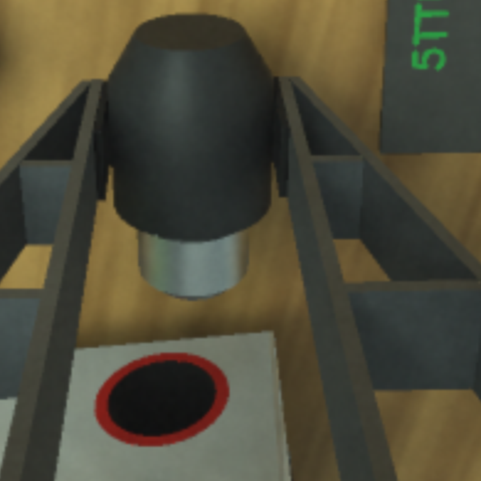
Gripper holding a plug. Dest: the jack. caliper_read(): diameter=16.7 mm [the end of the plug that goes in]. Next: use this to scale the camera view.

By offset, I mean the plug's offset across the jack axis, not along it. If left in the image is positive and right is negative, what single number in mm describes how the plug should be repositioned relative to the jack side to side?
+7.9 mm
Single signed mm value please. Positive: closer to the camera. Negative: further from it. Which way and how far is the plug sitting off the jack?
-4.0
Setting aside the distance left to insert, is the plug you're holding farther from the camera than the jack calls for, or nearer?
Farther
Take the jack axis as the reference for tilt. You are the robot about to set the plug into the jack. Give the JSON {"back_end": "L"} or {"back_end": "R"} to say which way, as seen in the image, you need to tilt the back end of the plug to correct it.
{"back_end": "L"}
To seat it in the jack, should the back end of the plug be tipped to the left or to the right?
left
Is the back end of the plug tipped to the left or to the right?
right
